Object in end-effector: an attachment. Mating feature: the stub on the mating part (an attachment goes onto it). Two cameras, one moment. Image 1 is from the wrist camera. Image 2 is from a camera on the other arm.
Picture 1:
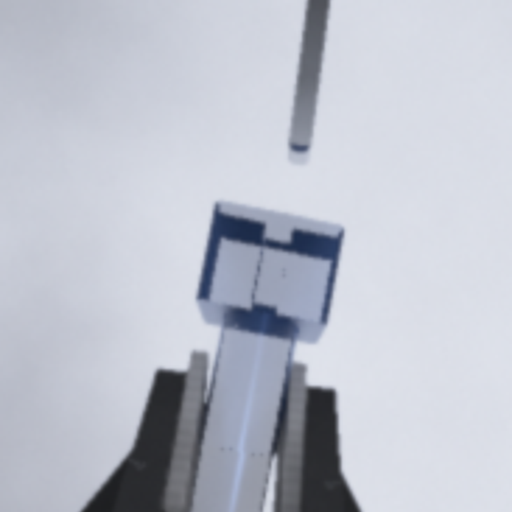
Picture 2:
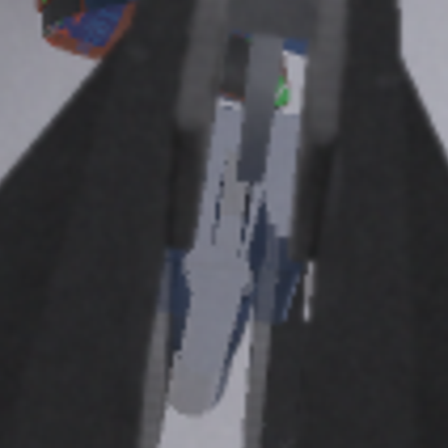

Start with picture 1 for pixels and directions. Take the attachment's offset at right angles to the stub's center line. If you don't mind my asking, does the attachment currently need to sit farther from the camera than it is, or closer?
closer

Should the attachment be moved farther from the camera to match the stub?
No

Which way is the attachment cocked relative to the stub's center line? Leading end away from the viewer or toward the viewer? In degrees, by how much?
4° away

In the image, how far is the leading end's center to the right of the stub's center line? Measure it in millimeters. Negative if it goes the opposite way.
-0.9

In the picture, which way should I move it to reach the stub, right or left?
right

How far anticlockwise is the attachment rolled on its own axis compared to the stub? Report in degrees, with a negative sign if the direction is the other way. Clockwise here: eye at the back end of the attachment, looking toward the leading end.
-1

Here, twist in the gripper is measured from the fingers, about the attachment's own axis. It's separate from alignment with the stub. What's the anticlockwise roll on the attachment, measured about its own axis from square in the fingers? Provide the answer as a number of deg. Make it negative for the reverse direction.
+1

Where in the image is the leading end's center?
[278, 232]

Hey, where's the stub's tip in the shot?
[298, 159]

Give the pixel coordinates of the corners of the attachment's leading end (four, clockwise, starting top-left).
[214, 197], [346, 224], [331, 261], [221, 239]

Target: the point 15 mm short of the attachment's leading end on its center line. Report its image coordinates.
[249, 384]

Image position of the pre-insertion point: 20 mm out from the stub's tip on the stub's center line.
[271, 365]

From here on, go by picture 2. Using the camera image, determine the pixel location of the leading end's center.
[237, 183]

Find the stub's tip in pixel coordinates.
[253, 152]

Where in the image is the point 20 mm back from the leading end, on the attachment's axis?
[213, 291]

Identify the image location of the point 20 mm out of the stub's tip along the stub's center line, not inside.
[240, 255]

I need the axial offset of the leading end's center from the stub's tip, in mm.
7.2

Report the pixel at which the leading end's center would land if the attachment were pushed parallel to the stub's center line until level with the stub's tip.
[242, 143]

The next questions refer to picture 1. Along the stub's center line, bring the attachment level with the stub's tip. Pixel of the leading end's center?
[288, 159]

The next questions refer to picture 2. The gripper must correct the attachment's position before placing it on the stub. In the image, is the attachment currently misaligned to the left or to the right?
To the left

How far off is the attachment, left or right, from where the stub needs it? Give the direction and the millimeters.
1.0 mm left

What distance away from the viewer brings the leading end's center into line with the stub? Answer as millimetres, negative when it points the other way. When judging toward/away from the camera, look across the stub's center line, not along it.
-0.7
